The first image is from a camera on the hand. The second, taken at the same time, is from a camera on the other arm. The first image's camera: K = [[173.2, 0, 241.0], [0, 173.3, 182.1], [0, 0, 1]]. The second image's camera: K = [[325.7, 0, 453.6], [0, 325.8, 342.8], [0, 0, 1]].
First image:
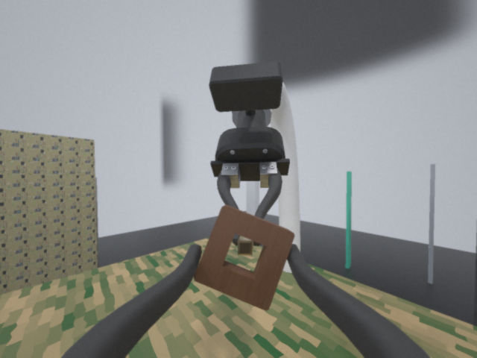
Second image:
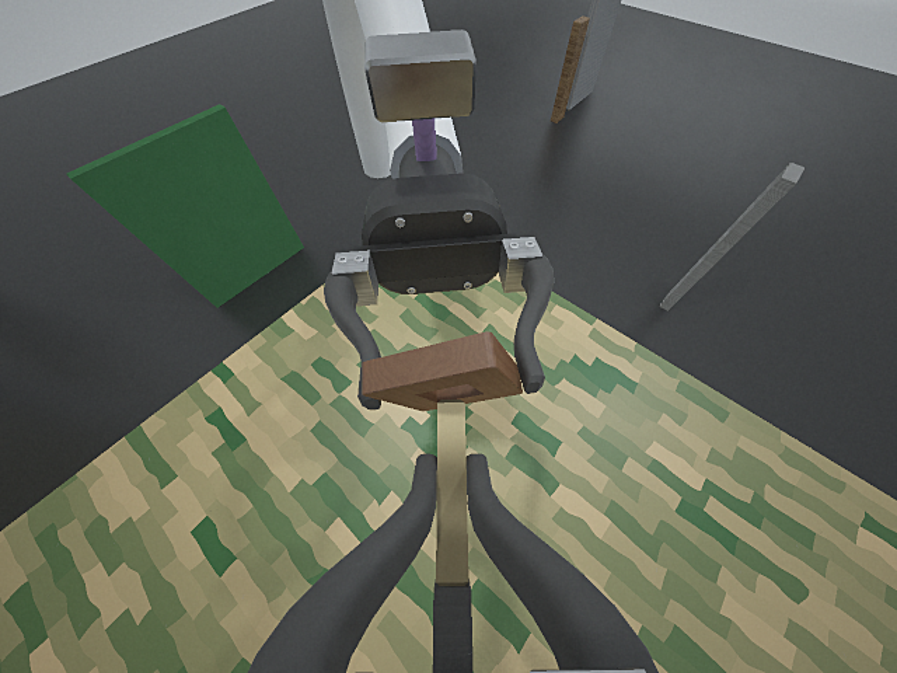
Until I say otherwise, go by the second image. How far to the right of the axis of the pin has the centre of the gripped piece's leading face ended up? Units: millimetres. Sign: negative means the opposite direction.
0

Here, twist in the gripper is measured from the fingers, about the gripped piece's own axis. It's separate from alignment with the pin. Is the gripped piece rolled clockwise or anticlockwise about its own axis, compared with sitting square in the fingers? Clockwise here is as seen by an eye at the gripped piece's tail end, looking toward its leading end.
Clockwise

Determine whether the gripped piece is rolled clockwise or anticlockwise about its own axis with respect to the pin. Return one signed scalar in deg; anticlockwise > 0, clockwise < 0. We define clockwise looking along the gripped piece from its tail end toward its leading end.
-21.7

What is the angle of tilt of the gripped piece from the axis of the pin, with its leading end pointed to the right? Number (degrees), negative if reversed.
5.5

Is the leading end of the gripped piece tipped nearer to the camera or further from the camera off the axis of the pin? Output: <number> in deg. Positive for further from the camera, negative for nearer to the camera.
-0.3

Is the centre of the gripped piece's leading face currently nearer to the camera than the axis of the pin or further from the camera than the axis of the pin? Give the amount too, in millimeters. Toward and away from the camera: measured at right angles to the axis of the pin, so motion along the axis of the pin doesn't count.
1 mm further

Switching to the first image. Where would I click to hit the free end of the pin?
[244, 248]

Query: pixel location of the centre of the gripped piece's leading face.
[244, 250]

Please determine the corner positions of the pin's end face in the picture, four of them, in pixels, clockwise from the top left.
[239, 242], [250, 242], [250, 254], [239, 253]

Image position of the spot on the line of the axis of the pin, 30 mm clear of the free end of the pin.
[239, 264]

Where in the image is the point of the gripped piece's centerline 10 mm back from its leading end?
[244, 255]

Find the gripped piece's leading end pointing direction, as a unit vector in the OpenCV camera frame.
[0.01, 0.10, 1.00]

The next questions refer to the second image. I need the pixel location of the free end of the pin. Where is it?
[451, 401]

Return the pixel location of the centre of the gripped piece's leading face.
[451, 394]

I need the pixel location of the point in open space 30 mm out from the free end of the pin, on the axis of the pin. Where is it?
[450, 327]

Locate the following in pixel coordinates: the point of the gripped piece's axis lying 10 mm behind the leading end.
[448, 369]

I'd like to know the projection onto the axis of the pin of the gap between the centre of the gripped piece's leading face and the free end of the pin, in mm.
3

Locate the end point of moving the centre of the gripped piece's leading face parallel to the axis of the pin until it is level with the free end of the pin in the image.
[451, 402]

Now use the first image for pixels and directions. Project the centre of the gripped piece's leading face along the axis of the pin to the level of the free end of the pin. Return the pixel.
[244, 249]

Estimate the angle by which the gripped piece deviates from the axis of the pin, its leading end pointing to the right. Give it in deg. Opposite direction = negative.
-5.3

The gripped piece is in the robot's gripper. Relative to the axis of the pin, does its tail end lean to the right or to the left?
Right
